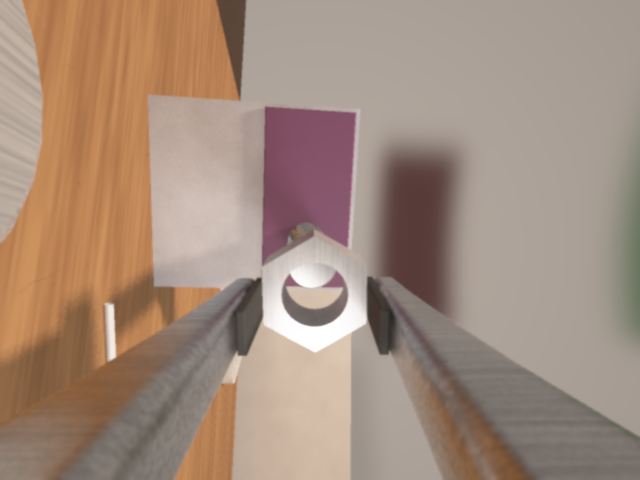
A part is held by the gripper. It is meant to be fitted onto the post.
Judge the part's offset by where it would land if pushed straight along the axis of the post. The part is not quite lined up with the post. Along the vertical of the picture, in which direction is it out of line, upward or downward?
Downward

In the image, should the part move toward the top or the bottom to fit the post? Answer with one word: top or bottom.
top

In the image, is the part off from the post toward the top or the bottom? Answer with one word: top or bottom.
bottom

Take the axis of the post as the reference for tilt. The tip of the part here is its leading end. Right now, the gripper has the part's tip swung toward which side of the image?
Right

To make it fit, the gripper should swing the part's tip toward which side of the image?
Left

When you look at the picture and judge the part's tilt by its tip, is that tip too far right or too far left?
The tip is too far right.
